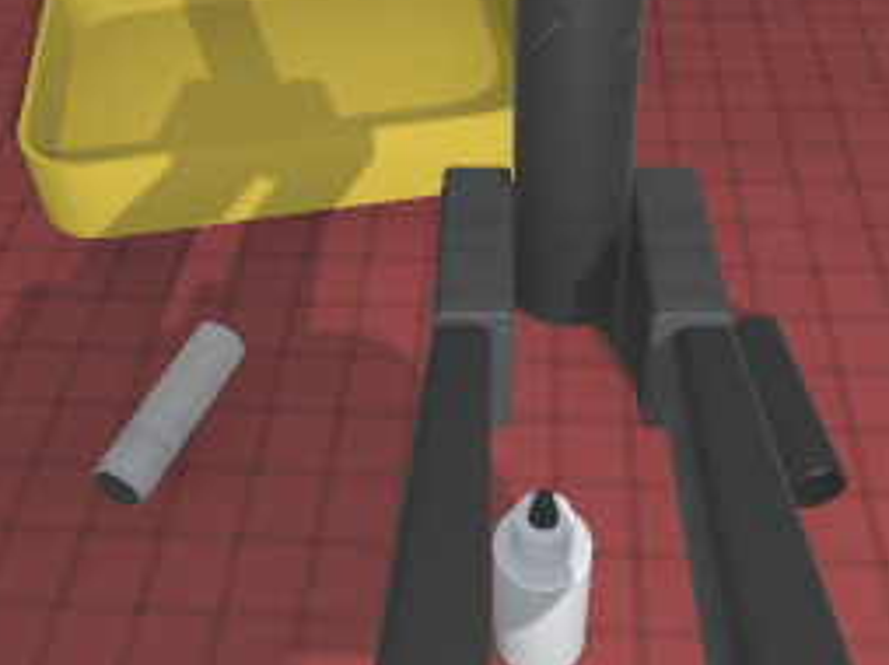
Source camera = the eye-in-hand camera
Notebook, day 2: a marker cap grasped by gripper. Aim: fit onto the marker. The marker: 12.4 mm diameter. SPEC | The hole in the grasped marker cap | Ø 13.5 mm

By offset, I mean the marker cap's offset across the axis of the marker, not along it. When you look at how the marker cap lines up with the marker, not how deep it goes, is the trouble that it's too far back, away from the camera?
No
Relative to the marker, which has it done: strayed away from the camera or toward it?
toward
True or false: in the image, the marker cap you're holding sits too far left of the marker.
False
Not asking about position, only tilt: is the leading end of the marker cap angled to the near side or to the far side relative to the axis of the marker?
Near side
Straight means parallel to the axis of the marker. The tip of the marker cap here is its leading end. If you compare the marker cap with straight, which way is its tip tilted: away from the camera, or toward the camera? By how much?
Toward the camera, 12 degrees
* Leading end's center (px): [566, 294]
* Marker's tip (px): [544, 497]
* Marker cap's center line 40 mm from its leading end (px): [579, 20]
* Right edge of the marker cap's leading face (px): [622, 297]
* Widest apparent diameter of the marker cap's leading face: 112 px
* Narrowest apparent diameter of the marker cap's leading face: 64 px
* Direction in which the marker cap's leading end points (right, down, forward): [0.00, 0.86, 0.50]
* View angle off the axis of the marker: 32°
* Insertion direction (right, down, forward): [0.03, 0.74, 0.68]
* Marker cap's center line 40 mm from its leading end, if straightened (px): [577, 56]
